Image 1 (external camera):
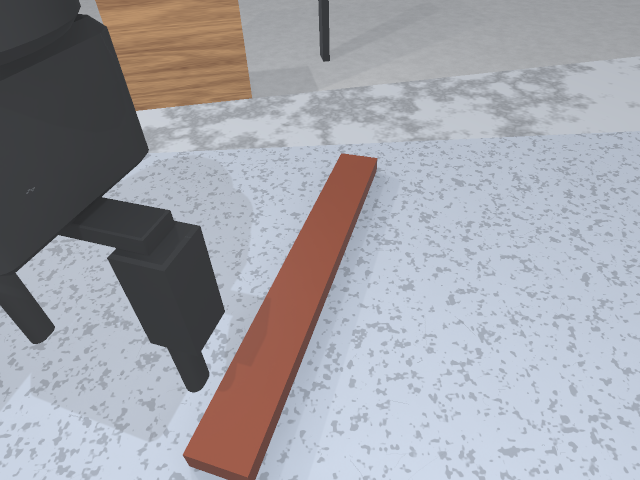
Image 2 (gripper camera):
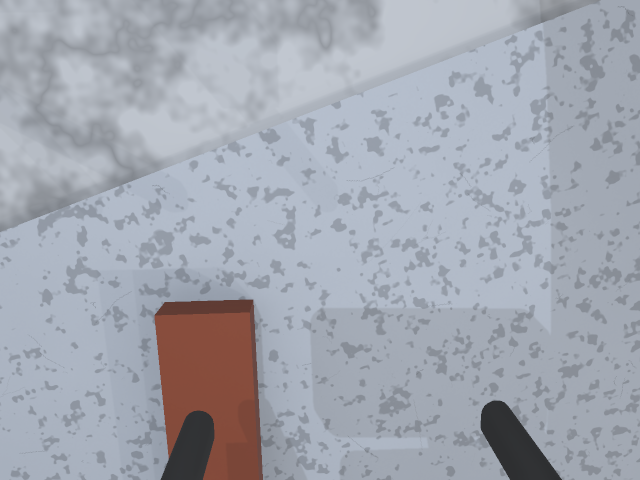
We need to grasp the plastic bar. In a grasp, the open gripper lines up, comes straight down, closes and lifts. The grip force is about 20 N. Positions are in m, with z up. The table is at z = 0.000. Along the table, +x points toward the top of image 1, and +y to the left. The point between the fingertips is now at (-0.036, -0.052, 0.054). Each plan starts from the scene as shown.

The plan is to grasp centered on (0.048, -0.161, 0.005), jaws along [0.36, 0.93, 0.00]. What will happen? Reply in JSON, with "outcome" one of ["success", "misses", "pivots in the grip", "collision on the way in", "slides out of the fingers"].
{"outcome": "collision on the way in"}

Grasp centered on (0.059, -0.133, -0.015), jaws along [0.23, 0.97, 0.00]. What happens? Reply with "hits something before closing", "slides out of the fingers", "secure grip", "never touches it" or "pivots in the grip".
hits something before closing

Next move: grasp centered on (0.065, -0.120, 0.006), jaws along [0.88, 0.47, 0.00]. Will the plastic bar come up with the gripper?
No.

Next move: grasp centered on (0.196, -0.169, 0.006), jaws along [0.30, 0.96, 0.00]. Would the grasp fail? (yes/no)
yes

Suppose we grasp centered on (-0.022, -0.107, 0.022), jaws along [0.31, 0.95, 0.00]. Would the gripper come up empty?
Yes

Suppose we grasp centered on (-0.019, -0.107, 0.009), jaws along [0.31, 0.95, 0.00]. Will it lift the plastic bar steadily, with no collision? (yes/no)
yes

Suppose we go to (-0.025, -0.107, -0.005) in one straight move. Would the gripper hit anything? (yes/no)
yes

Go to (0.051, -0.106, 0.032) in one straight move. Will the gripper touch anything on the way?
No

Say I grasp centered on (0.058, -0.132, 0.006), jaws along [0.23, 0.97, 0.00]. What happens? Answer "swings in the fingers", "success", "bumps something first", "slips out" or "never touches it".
success

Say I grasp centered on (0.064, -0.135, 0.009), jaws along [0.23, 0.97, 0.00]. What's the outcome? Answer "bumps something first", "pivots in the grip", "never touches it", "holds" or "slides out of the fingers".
holds

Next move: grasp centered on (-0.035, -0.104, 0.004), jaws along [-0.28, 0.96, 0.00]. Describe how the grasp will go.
It swings in the fingers, since they grip too far from its center of mass.
